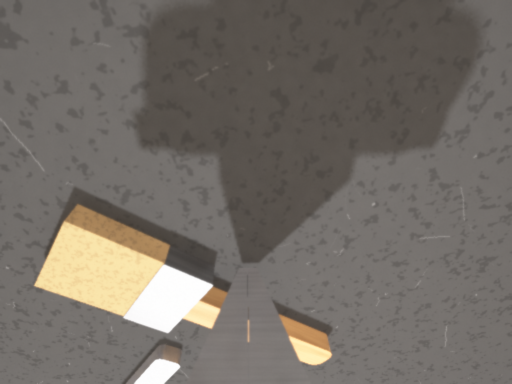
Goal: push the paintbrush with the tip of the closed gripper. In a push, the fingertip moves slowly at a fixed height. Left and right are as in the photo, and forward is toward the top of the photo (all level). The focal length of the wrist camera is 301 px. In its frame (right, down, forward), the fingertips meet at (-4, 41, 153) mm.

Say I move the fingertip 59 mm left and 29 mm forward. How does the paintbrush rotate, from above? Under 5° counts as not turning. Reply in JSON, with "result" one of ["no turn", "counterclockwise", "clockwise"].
{"result": "no turn"}

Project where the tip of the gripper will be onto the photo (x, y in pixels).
(115, 231)
